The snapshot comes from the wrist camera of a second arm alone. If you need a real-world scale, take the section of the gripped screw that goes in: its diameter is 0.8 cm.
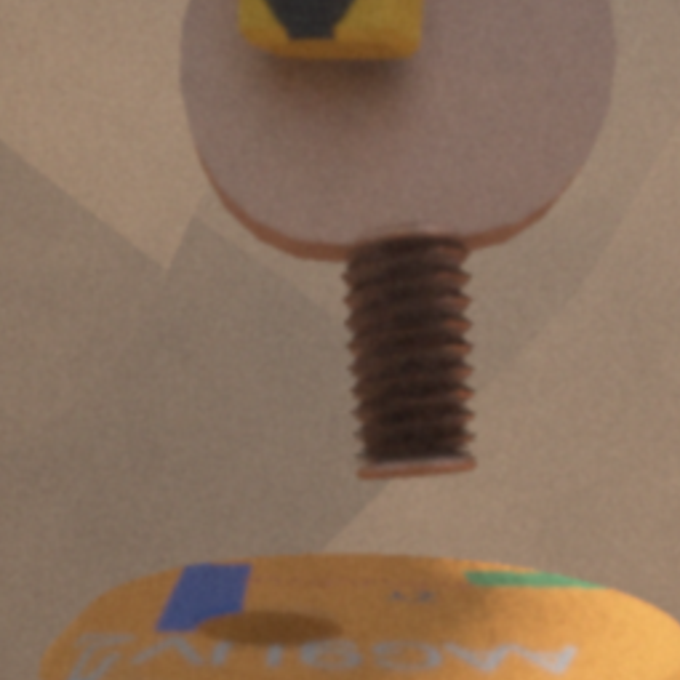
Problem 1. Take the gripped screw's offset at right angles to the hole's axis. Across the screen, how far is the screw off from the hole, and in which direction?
9 mm to the right
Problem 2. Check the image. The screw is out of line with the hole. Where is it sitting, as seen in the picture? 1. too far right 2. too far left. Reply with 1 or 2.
1
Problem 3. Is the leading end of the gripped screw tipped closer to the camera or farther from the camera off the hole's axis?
Closer
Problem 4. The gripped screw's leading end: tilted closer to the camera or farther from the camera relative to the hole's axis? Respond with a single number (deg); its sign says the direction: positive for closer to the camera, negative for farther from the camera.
11.3
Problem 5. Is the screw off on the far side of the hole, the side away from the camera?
Yes
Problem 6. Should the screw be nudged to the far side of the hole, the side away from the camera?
No
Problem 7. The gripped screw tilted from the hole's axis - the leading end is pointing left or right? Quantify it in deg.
6.1 deg right
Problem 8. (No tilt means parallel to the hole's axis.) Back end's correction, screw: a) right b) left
a
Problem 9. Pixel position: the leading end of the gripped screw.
(416, 474)
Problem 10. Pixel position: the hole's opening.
(270, 623)
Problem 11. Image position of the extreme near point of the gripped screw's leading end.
(419, 470)
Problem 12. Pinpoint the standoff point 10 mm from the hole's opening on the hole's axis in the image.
(269, 438)
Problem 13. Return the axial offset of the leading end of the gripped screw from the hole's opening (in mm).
7
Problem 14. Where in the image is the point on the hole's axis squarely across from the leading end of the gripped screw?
(269, 496)
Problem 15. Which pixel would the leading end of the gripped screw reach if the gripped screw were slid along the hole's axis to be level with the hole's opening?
(410, 585)
